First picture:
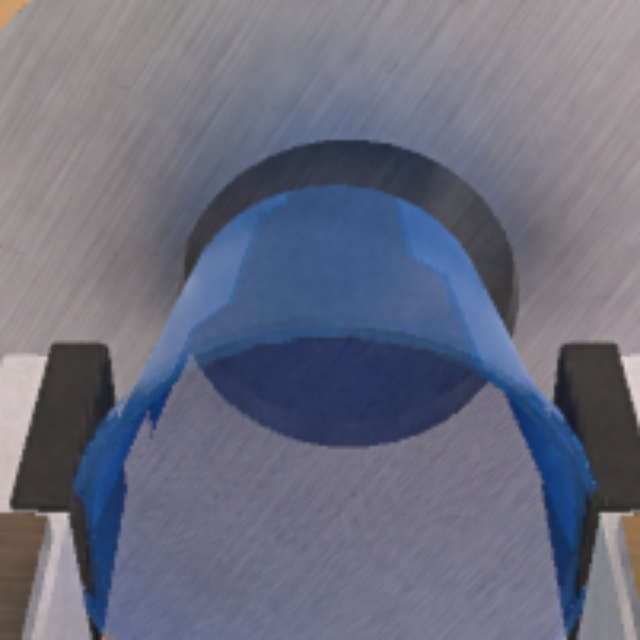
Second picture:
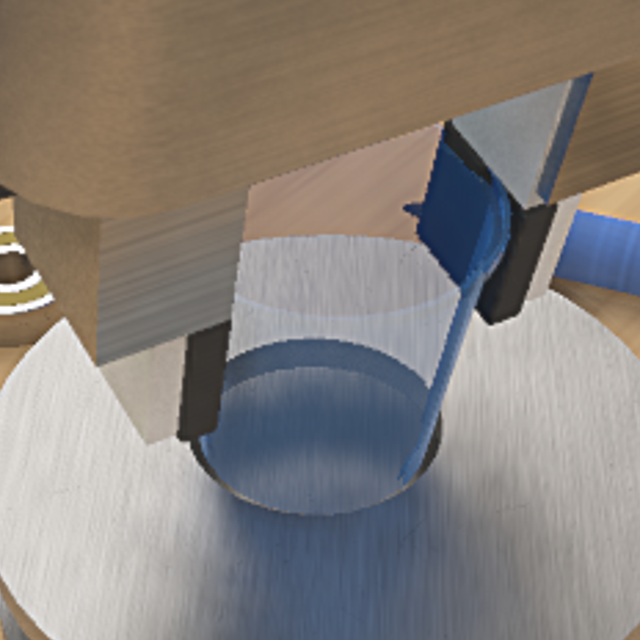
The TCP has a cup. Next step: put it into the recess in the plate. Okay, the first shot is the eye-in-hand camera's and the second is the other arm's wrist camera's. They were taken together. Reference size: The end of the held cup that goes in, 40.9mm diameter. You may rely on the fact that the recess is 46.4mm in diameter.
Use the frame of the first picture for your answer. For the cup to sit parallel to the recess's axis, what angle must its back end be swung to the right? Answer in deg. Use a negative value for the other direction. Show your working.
Leading end at (334, 323)
50 mm back along its center line: (334, 555)
If it were straight, that would be at (324, 537)
The difference has a component of 10.5 px to the right
At about 9.74 px/mm, that's 10.5 / 9.74 = 1.1 mm
Its back end leans asin(1.1 / 50) = 1° that way, so its leading end points to the left
Final answer: -1

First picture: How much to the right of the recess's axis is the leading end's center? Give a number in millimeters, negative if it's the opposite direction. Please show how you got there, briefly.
Leading end at (334, 323), recess at (348, 301)
Gap along the axis ≈ 1.2 mm
Pushed straight in, it lands at (334, 319)
Its miss has a component of 13.1 px to the left
Scale that way ≈ 7.38 px/mm
Offset = 13.1 / 7.38 = 1.8 mm
Final answer: -1.8

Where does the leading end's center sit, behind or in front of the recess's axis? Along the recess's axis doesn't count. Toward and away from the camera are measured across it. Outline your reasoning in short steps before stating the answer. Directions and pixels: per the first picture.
The first picture: leading end at (334, 323), recess at (348, 301)
The second picture: leading end at (312, 429), recess at (313, 421)
Let g be the gap along the axis, d the offset away from the first picture's camera, and s the offset to the right in the first picture
s ≈ -1.8 mm
In the first picture it looks 3.0 mm out along the axis: 0.43 g + 0.9 d + 0.01 s = 3.0
In the second picture it looks -1.4 mm out along the axis: 0.73 g - 0.6 d + 0.34 s = -1.4
Solving: g = 1.2 mm, d = 2.8 mm
Final answer: behind

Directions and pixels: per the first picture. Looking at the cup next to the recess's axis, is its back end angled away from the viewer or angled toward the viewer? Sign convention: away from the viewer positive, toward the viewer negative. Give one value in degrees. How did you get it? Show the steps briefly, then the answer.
Leading end at (334, 323)
50 mm back along its center line: (334, 555)
If it were straight, that would be at (324, 537)
The difference has a component of 18.2 px away from the viewer
At about 7.78 px/mm, that's 18.2 / 7.78 = 2.3 mm
Its back end leans asin(2.3 / 50) = 3° that way, so its leading end points toward the viewer
Final answer: +3
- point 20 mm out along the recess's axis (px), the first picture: (346, 371)
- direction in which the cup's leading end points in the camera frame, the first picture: [0.00, -0.34, 0.94]
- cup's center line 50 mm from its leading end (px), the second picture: (330, 204)
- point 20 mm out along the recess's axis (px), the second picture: (315, 337)
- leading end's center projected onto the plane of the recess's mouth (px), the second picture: (312, 434)

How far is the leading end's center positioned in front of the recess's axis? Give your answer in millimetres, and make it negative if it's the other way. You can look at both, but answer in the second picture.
+3.3

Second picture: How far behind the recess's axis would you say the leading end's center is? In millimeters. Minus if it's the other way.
-3.3
